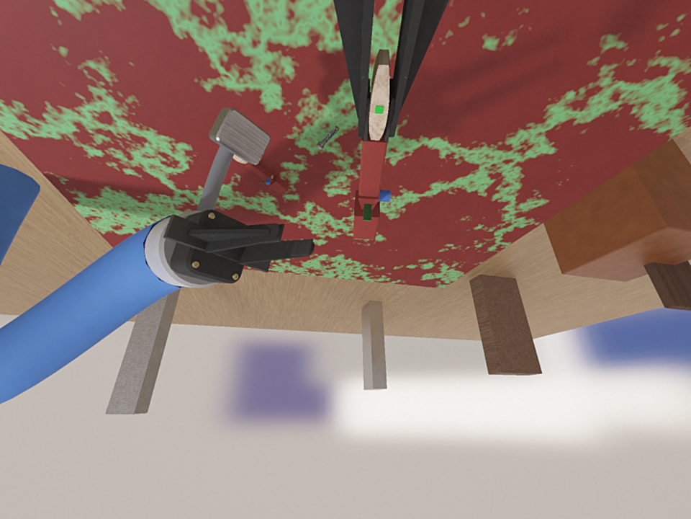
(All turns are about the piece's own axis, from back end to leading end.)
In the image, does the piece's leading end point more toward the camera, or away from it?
away
